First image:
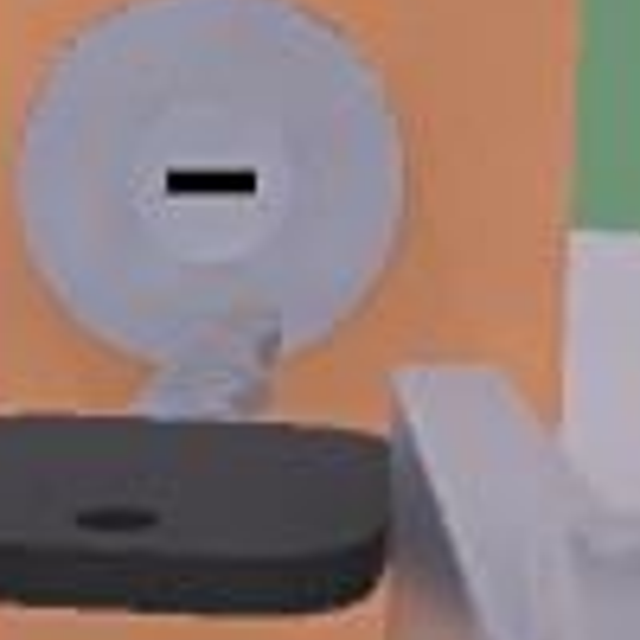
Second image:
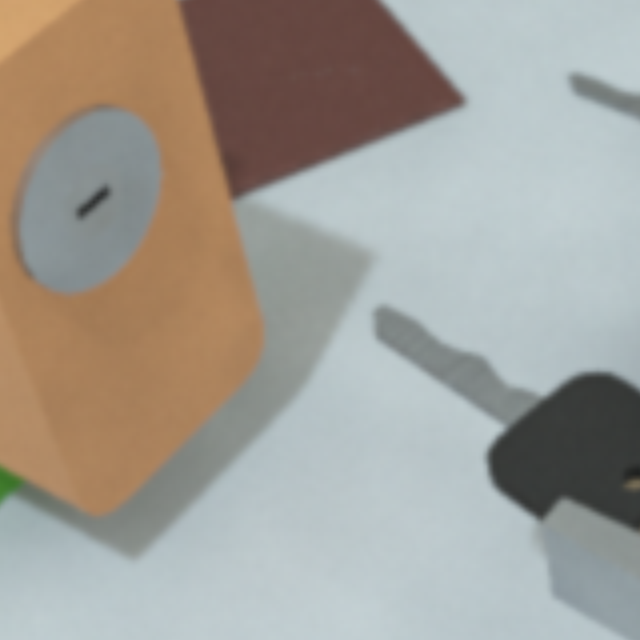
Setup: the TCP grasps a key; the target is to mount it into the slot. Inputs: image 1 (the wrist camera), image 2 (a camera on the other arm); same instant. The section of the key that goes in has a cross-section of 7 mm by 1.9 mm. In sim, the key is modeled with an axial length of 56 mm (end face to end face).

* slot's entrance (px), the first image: (210, 182)
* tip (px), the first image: (264, 318)
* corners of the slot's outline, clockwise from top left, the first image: (164, 168), (256, 168), (255, 196), (164, 196)
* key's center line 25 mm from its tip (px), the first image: (202, 414)
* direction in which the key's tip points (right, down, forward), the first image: [0.18, -0.29, 0.94]
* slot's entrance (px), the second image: (93, 202)
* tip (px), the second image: (378, 312)
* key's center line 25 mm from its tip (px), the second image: (498, 392)
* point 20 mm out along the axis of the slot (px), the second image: (186, 243)
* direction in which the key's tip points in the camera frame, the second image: [-0.71, -0.46, 0.54]
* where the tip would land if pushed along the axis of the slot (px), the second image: (99, 188)
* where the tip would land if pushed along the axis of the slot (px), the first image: (234, 165)

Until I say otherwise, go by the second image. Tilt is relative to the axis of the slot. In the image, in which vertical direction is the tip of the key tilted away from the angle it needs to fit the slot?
Up

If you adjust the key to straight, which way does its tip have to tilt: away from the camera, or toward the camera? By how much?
Toward the camera, 6 degrees

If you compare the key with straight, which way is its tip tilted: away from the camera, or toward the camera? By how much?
Away from the camera, 6 degrees
